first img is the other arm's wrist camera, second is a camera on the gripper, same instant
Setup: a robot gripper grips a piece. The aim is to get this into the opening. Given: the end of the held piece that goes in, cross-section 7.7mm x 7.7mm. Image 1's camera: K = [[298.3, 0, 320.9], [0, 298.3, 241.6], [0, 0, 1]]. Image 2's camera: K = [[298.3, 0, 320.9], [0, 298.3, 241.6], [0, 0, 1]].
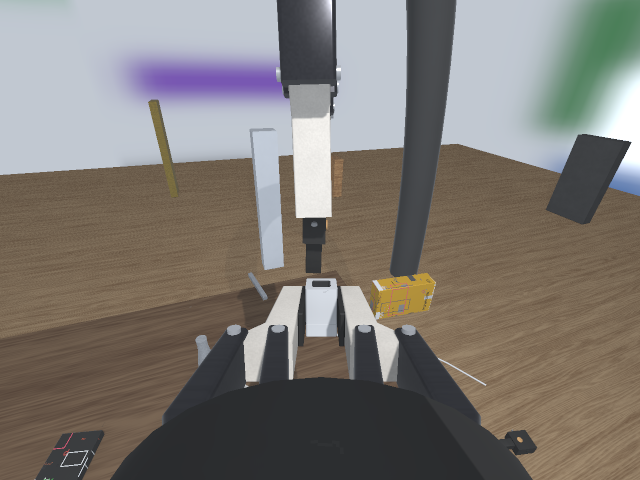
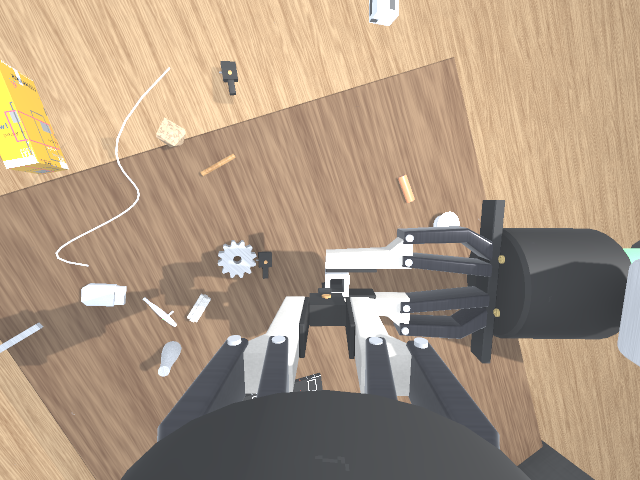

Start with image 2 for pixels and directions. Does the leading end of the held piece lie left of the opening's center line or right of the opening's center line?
Left
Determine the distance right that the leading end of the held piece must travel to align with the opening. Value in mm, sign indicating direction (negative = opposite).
8.5
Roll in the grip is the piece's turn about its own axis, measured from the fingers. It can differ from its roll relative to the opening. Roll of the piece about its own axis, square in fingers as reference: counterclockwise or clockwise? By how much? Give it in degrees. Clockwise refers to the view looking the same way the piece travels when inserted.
0°
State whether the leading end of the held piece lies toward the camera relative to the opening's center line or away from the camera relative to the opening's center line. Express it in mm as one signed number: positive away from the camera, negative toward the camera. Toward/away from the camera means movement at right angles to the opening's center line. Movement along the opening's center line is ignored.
3.0
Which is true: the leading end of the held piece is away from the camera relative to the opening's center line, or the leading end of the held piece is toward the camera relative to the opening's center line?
Away
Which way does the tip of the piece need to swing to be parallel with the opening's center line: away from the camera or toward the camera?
Toward
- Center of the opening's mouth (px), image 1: (321, 283)
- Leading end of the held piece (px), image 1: (313, 270)
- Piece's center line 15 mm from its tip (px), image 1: (314, 241)
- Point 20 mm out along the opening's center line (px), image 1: (321, 243)
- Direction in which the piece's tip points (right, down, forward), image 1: [-0.03, 0.97, 0.25]
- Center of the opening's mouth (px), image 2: (337, 285)
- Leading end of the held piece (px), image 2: (324, 293)
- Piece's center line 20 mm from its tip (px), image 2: (325, 304)
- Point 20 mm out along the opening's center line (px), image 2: (339, 296)
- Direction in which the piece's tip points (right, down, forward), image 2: [-0.04, -0.11, 0.99]
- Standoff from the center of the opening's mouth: 3.9 mm
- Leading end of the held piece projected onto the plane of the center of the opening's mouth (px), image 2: (324, 291)
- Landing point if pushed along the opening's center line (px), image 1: (313, 277)
